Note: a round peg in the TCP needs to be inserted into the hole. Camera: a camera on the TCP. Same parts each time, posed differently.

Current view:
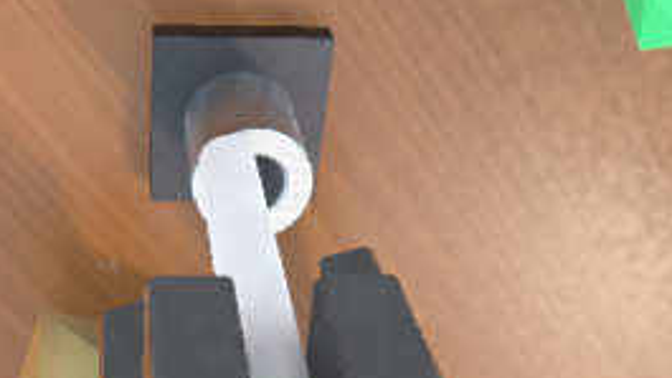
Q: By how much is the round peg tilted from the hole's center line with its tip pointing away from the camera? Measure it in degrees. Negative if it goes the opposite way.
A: 0

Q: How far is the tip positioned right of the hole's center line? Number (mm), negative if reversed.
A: -3.3

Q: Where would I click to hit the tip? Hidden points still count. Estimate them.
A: (226, 161)

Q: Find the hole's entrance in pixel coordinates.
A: (253, 187)

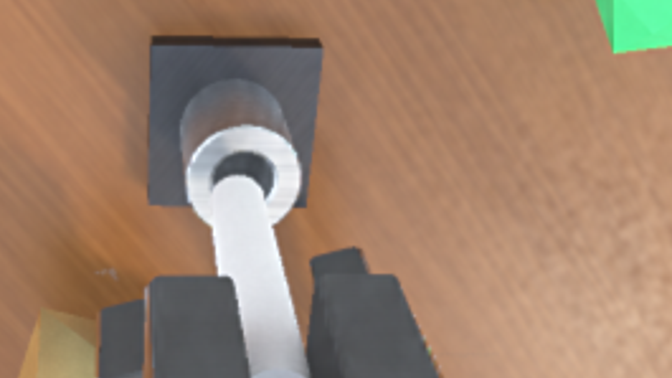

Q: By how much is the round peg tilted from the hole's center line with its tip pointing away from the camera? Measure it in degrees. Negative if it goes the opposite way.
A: 4

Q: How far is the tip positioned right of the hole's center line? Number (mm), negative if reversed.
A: -1.8

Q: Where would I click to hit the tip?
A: (236, 201)

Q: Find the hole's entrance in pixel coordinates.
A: (243, 182)

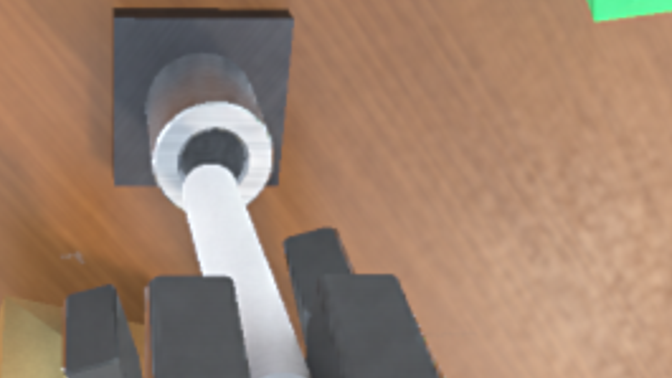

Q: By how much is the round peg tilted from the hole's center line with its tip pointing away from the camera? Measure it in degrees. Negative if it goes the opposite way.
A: 3

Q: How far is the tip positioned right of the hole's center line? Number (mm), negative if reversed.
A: -1.7

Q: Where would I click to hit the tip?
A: (209, 190)

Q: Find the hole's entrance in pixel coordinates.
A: (213, 162)

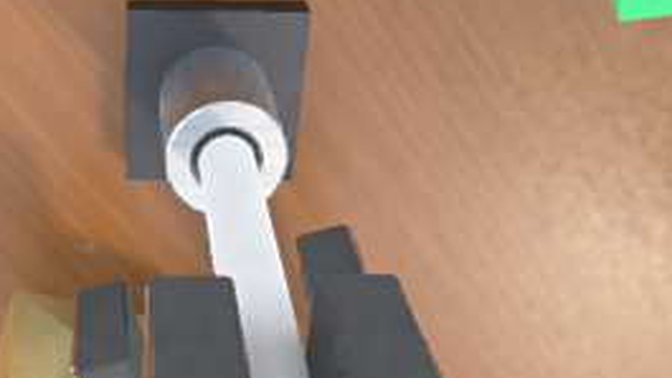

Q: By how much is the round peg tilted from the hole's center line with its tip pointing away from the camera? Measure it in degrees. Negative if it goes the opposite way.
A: 0

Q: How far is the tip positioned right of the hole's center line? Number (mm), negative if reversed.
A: 0.0

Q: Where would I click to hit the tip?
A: (226, 161)

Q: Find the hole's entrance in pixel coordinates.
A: (226, 161)
